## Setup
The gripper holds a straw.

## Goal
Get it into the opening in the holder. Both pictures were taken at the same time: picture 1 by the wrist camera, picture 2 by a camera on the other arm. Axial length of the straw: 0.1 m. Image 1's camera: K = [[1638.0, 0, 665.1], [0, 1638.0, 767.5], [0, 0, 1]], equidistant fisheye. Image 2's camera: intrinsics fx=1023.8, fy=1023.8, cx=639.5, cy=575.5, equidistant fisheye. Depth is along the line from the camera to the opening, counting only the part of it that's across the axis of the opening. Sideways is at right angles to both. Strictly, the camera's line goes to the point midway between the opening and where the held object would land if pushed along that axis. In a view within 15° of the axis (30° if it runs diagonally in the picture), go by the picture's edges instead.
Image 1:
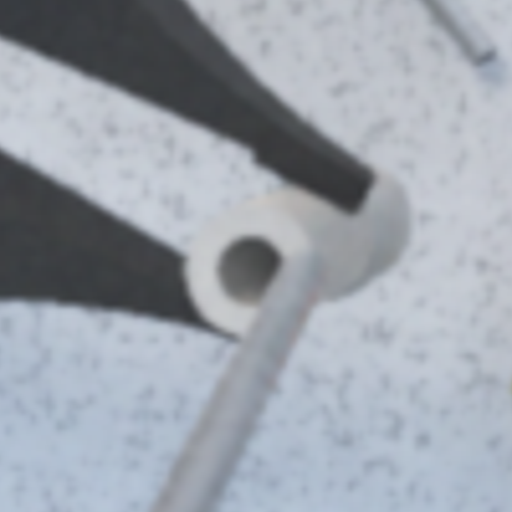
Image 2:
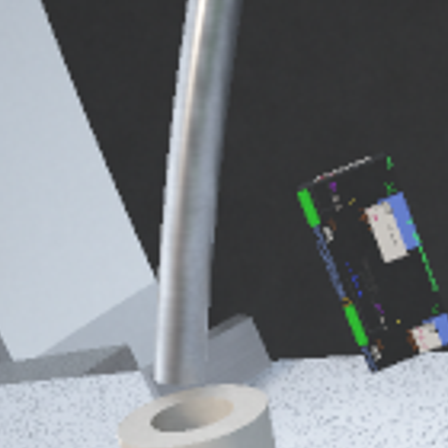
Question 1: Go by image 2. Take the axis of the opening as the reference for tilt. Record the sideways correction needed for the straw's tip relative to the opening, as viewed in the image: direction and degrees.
Right, 13°

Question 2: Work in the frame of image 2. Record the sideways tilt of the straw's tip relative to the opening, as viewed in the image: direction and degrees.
Left, 13°

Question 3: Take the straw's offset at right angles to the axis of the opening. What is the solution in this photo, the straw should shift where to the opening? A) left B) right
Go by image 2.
B

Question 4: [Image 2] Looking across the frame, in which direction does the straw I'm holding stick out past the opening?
To the left.

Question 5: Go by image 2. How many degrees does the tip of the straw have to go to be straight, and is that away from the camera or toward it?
4°, away from the camera

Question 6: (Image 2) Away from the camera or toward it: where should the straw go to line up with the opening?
Toward it
